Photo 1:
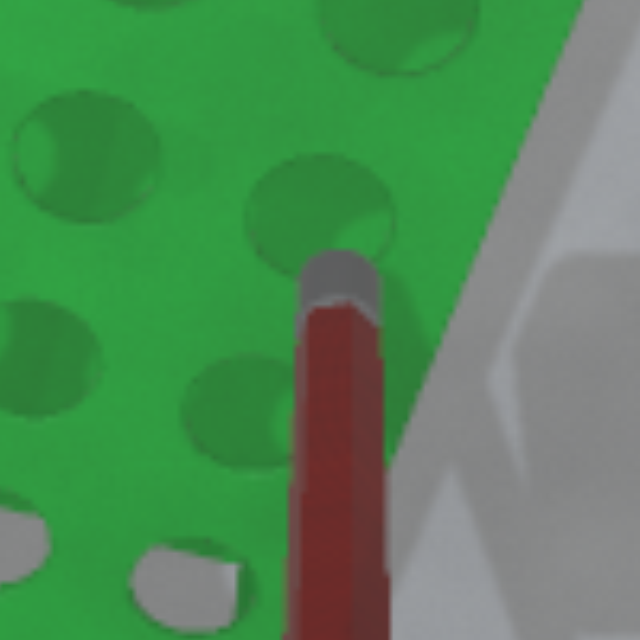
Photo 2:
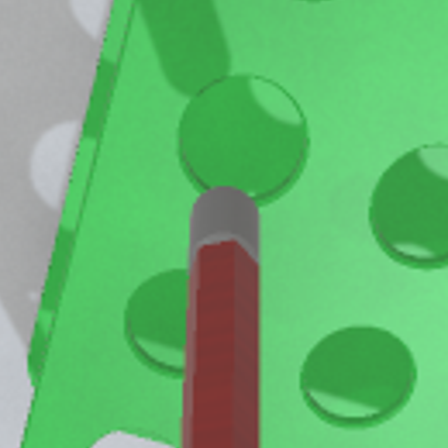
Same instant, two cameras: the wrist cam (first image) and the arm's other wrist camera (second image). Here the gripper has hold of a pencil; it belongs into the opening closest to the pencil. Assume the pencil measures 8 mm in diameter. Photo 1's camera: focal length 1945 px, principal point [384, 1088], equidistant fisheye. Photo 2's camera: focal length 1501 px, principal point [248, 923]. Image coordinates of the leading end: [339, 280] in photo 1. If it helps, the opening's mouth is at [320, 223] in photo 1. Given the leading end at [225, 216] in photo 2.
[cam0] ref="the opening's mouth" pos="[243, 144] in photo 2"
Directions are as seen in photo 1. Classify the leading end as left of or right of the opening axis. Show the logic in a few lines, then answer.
Leading end at [339, 280], opening at [320, 223]
Gap along the axis ≈ 15.5 mm
Pushed straight in, it lands at [340, 216]
Its miss has a component of 20.3 px right
Scale that way ≈ 9.69 px/mm
Offset = 20.3 / 9.69 = 2.1 mm
Answer: right
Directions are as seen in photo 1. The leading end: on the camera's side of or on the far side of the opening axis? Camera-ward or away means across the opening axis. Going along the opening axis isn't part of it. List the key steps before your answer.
Photo 1: leading end at [339, 280], opening at [320, 223]
Photo 2: leading end at [225, 216], opening at [243, 144]
Let g be the gap along the axis, d the offset away from photo 1's camera, and s the offset to the right in photo 1
s ≈ 2.1 mm
In photo 1 it looks 5.6 mm out along the axis: 0.41 g + 0.91 d - 0.01 s = 5.6
In photo 2 it looks 7.3 mm out along the axis: 0.43 g - 0.9 d - 0.05 s = 7.3
Solving: g = 15.5 mm, d = -0.8 mm
Answer: camera's side
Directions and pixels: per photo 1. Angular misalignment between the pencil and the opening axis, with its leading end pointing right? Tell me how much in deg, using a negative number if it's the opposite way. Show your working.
Leading end at [339, 280]
50 mm back along its center line: [336, 567]
If it were straight, that would be at [331, 567]
The difference has a component of 4.9 px right
At about 13.12 px/mm, that's 4.9 / 13.12 = 0.4 mm
Its tail end leans asin(0.4 / 50) = 0° that way
Answer: 0
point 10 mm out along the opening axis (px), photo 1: [318, 264]
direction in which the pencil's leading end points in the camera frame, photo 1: [-0.01, -0.77, 0.64]
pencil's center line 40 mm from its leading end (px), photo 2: [220, 422]
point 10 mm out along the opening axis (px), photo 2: [243, 185]
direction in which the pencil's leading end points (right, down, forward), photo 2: [0.00, -0.80, 0.61]
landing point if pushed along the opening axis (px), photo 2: [225, 150]
